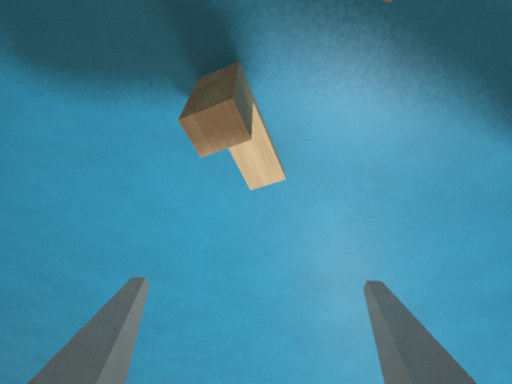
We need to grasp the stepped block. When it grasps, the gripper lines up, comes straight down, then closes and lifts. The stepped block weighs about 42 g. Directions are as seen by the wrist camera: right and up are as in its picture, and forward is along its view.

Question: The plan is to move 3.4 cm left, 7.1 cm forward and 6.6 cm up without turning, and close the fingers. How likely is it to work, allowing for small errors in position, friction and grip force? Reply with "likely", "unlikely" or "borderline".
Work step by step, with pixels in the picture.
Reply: Open fingertips: [135, 138] and [267, 140]
Their height above the table: 4.1 cm
Way in: clear.
The fingers overlap it by 2.1 cm from their tips.
They meet a corner or a slope.
That's too steep for friction to hold.
Answer: unlikely
